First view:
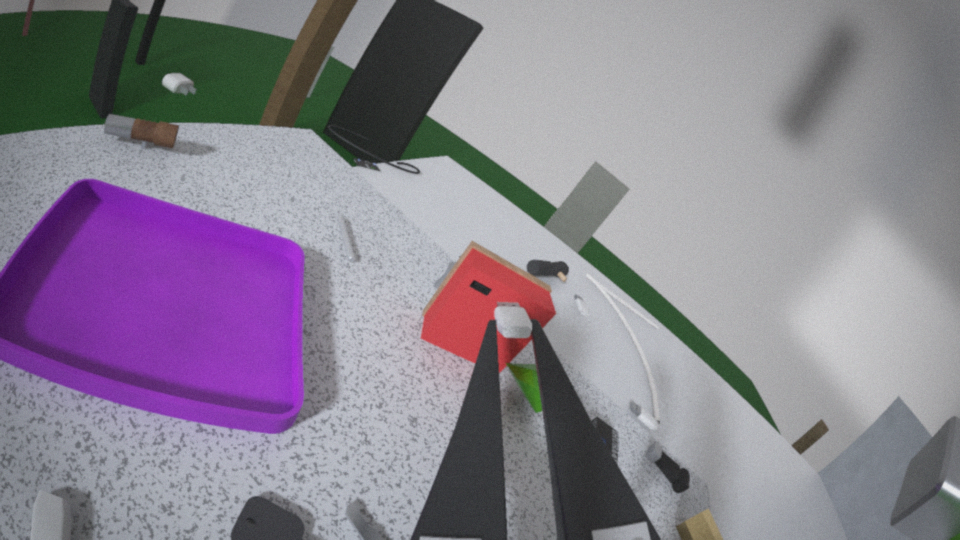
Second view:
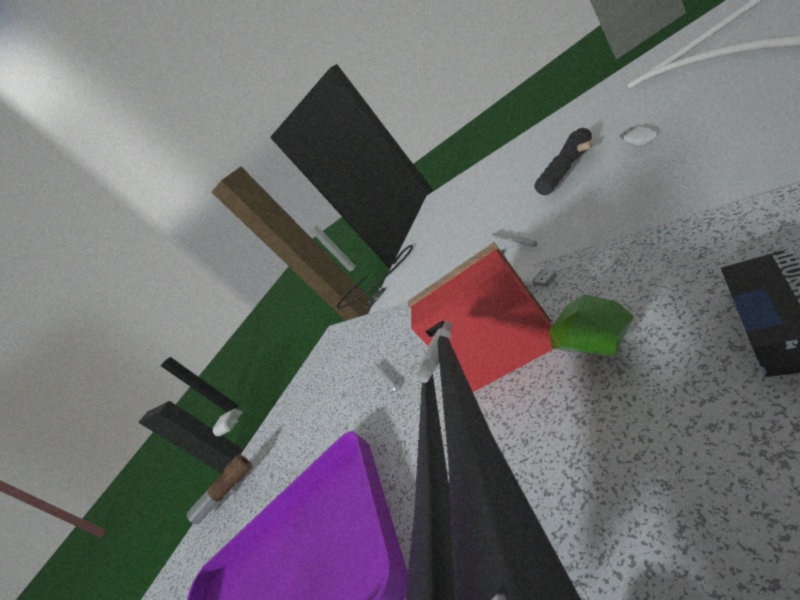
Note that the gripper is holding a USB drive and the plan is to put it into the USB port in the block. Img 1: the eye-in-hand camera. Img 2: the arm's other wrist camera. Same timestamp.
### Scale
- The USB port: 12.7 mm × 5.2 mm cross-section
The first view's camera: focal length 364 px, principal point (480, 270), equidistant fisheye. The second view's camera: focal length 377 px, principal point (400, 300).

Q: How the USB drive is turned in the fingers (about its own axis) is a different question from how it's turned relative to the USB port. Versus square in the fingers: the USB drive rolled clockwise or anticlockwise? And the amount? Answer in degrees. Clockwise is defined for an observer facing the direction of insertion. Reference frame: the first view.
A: 4 degrees clockwise

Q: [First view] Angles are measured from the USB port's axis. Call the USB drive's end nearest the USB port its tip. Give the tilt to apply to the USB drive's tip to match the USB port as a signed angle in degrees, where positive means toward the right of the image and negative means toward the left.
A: +3°

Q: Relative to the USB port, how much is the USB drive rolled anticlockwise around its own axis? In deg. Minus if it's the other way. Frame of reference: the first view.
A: 29

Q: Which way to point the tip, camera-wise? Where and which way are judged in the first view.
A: Toward the camera.

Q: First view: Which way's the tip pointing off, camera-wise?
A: Away from the camera.

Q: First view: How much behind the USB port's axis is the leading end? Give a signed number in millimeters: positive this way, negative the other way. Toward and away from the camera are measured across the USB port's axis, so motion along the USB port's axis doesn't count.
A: -0.8
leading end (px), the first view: (507, 306)
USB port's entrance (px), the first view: (480, 287)
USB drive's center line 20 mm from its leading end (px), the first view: (511, 318)
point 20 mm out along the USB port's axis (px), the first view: (481, 307)
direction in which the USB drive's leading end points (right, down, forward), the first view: [-0.04, -0.21, 0.98]
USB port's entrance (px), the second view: (436, 329)
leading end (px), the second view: (444, 330)
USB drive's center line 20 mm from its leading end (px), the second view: (435, 349)
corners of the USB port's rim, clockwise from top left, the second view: (425, 331), (442, 320), (447, 326), (430, 337)
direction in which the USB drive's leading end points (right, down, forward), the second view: [0.31, -0.38, 0.87]
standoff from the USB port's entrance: 21.6 mm
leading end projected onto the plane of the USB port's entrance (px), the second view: (441, 308)
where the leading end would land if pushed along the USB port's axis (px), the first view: (504, 284)

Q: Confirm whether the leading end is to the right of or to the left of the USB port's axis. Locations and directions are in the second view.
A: right

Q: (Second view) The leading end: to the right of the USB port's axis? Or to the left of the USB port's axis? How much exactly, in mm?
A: 4.4 mm right
